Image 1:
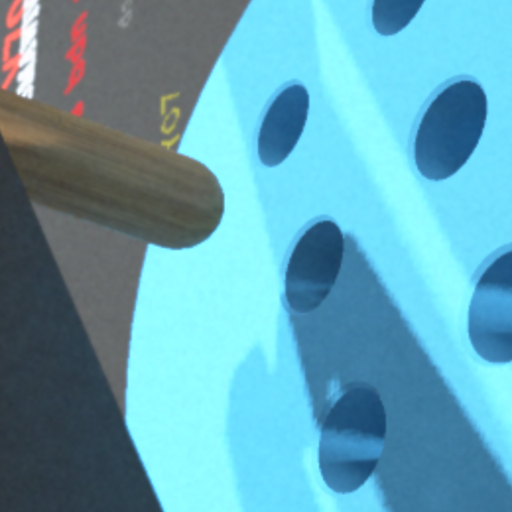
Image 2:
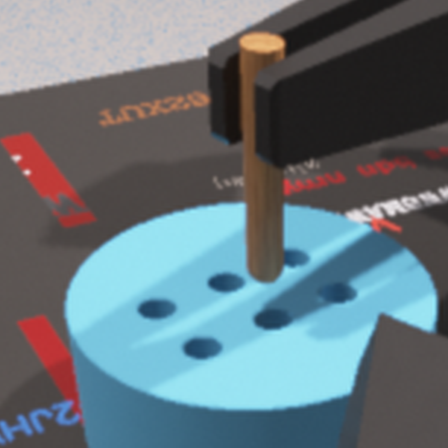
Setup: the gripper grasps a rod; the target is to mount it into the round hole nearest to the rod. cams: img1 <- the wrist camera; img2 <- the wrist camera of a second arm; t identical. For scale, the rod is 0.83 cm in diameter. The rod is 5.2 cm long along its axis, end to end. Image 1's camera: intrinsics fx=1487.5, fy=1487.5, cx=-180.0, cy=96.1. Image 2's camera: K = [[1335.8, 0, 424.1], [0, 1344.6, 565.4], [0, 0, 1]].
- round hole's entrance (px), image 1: (309, 265)
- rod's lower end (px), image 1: (216, 216)
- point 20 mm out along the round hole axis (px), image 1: (109, 190)
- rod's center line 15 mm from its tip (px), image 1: (63, 162)
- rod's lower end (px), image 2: (265, 281)
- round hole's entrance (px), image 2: (272, 318)
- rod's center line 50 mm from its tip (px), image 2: (262, 50)
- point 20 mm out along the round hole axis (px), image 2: (269, 237)
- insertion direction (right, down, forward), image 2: [-0.05, 0.72, 0.69]
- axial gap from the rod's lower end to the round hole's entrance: 0.96 cm
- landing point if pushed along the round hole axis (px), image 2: (267, 319)
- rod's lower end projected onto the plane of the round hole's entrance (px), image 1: (310, 251)
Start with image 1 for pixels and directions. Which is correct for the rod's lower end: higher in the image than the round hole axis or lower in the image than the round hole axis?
higher
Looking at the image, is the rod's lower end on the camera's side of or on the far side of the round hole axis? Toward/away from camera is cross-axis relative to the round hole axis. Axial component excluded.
far side
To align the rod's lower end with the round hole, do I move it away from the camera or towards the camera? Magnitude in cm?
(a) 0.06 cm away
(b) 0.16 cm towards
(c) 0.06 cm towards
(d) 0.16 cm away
c
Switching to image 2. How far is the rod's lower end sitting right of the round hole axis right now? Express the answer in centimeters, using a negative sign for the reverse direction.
-0.12
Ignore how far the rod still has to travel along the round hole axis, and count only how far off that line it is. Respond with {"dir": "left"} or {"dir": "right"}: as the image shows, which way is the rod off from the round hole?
{"dir": "left"}
